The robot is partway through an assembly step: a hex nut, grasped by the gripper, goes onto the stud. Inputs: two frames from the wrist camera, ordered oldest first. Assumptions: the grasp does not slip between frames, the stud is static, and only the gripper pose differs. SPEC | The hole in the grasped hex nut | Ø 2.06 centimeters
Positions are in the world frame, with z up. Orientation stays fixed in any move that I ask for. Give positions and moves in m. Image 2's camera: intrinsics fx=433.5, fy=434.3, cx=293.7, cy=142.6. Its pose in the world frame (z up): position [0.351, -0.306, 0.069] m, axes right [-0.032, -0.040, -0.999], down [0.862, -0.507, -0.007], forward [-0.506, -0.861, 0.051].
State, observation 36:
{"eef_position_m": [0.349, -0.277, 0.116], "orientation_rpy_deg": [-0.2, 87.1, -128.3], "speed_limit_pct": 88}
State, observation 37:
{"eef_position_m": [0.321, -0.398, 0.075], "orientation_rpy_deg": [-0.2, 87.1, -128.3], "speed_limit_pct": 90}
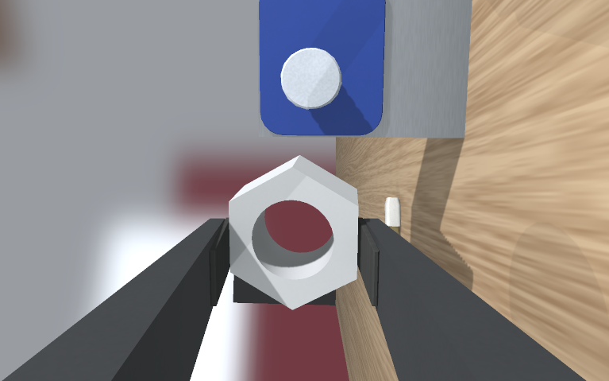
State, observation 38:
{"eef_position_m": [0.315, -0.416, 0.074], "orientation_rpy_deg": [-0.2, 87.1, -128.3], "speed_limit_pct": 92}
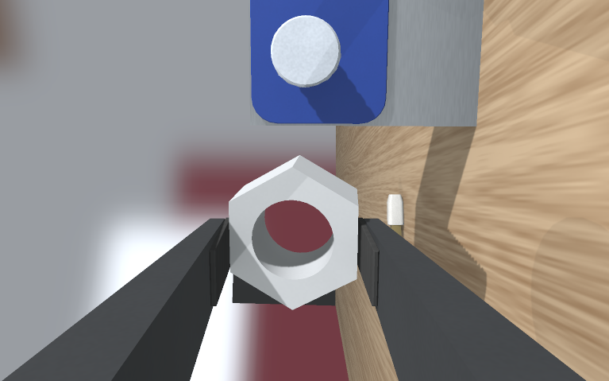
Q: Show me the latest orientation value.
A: [-0.2, 87.1, -128.3]

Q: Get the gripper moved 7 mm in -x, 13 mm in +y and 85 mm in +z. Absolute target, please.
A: [0.308, -0.403, 0.159]

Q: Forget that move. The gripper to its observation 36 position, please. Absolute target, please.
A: [0.349, -0.277, 0.116]
